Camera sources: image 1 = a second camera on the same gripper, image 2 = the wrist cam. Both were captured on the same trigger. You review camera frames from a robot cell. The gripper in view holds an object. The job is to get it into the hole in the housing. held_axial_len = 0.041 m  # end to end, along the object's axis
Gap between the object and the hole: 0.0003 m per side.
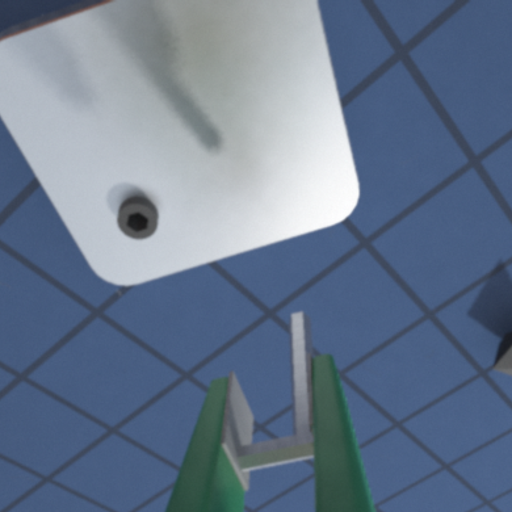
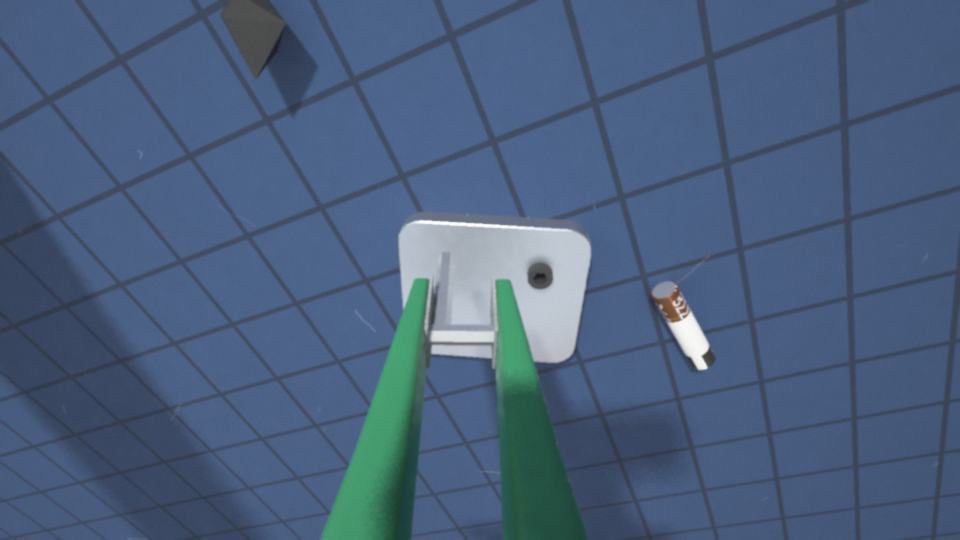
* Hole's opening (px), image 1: [137, 222]
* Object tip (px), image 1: [299, 319]
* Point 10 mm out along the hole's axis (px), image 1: [134, 242]
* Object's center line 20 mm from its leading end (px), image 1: [302, 377]
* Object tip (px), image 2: [446, 257]
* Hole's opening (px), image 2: [540, 278]
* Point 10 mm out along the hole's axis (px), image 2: [541, 293]
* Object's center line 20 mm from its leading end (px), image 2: [443, 292]
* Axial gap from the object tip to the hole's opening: 27.2 mm
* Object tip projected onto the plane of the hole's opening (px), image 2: [456, 220]
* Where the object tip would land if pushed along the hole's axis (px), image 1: [287, 257]
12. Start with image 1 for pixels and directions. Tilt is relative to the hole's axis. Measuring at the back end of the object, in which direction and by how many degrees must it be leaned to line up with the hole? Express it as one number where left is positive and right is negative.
-5°
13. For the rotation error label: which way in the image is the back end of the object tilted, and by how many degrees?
Left, 5°
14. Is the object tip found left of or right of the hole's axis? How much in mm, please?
38.6 mm right
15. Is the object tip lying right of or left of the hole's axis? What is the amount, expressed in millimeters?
38.6 mm right
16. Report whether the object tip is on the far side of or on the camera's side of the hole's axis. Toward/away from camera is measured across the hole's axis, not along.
Far side
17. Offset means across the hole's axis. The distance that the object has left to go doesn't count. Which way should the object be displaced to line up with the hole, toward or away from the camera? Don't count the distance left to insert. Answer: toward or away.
toward
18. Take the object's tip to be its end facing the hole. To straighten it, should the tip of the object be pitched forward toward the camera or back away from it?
The tip should be pitched back away from the camera.
